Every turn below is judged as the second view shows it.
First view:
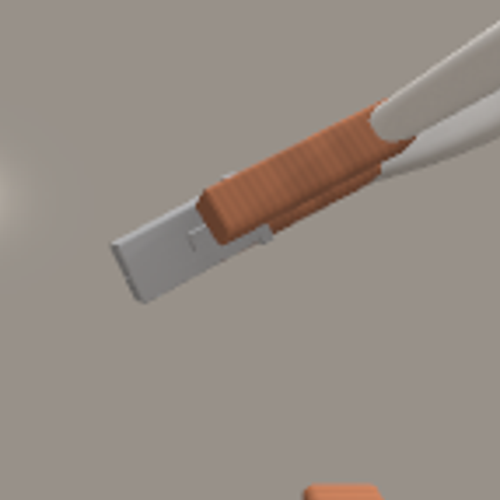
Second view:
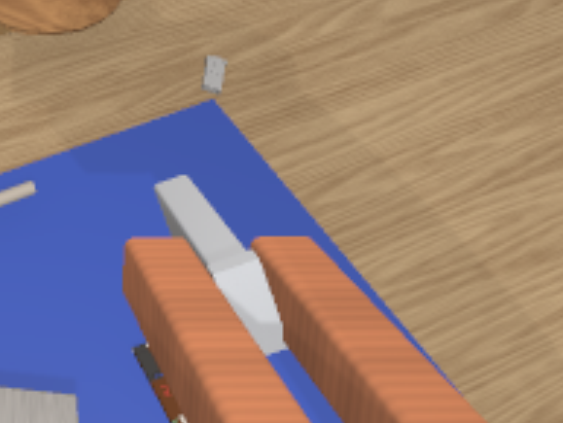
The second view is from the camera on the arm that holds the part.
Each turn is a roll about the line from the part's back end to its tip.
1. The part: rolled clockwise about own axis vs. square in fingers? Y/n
no
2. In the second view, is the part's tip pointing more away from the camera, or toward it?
away
